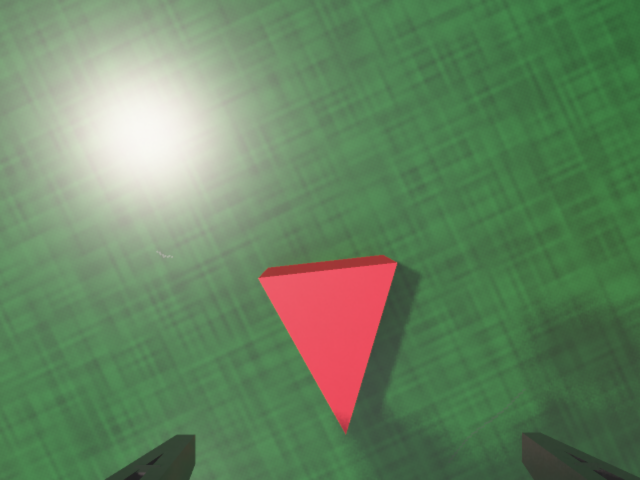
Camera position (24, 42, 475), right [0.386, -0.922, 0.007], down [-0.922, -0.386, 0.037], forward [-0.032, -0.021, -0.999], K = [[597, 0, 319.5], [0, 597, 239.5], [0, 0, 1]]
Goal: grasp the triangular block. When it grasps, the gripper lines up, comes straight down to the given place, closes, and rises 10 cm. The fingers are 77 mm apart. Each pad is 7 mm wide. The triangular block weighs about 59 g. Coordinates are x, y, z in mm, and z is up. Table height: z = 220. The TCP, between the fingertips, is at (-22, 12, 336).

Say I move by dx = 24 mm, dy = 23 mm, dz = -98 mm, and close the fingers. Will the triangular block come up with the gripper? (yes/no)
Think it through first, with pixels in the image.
Open fingertips: (214, 277) and (408, 276)
Their height above the table: 19 mm
Way in: clear.
The fingers overlap it by 26 mm from their tips.
Width at the pads: 47 mm
Once gripped, the pads press on it about 5° from head-on.
Weight: about 59 g
Center of mass: (332, 315), 17 mm horizontally from the middle of where it's gripped
The pads can hold that.
Answer: yes

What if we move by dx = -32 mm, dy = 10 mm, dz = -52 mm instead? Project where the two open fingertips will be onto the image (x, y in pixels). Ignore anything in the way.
(162, 463) and (400, 462)

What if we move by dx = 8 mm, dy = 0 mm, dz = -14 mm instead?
(217, 400) and (514, 399)

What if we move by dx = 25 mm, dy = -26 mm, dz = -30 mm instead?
(333, 363) and (603, 362)

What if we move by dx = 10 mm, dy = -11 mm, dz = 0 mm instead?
(255, 429) and (581, 427)

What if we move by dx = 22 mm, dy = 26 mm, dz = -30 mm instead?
(160, 301) and (432, 300)

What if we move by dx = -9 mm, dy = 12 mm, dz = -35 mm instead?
(169, 416) and (431, 415)
